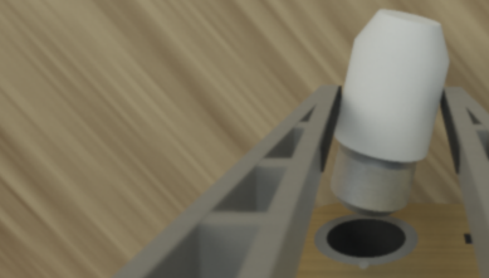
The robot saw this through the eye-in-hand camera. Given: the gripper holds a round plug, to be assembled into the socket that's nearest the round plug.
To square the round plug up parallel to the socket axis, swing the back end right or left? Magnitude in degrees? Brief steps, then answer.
Tip at x=366, y=203
30 mm back along its center line: x=397, y=69
If it were straight, that would be at x=367, y=67
The difference has a component of 30.2 px right
At about 4.8 px/mm, that's 30.2 / 4.8 = 6.3 mm
Its back end leans asin(6.3 / 30) = 12° that way, so its tip points left
=> 12° left
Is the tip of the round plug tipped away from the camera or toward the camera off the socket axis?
Toward
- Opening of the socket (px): x=366, y=237
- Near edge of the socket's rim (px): x=366, y=258
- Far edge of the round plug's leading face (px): x=366, y=192
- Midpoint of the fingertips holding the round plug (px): x=390, y=96
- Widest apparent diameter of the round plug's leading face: 55 px
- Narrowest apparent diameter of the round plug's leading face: 22 px
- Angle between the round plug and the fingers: 92°
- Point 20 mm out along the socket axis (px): x=366, y=149
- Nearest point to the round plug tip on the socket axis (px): x=366, y=203
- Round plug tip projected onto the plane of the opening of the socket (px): x=366, y=237
